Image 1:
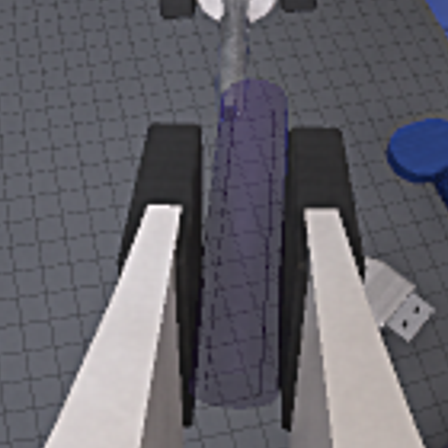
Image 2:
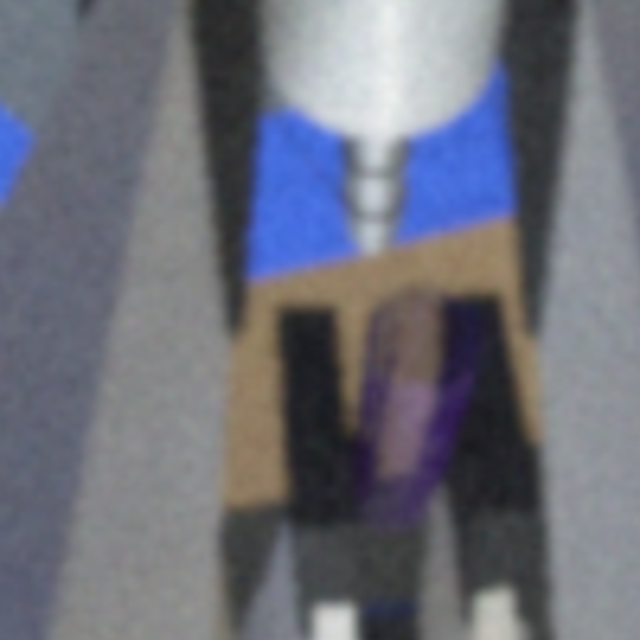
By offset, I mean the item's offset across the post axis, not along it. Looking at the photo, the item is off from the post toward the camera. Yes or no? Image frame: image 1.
Yes

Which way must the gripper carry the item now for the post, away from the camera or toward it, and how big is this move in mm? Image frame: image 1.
Away from the camera, 6 mm.

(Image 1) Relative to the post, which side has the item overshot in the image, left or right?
Right

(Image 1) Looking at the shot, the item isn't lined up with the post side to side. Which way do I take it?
Left

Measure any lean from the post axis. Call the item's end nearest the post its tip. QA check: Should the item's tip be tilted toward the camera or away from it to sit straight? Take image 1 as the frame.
The tip should be tilted 2° toward the camera.

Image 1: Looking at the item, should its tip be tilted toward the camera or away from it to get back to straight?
toward

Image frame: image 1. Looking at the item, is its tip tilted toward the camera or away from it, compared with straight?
away

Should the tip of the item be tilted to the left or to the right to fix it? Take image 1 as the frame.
The tip should be tilted to the left.

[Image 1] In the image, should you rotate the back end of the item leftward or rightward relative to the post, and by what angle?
Rightward, 2°
